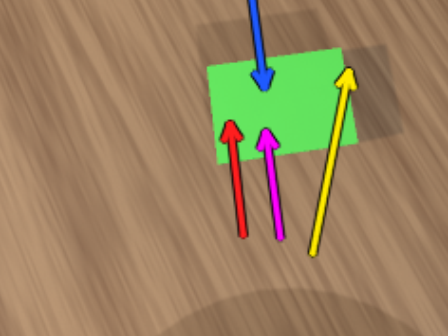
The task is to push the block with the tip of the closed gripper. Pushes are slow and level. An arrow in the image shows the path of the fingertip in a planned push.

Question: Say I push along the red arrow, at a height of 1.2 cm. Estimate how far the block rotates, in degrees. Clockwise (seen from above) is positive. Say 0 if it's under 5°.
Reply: 28
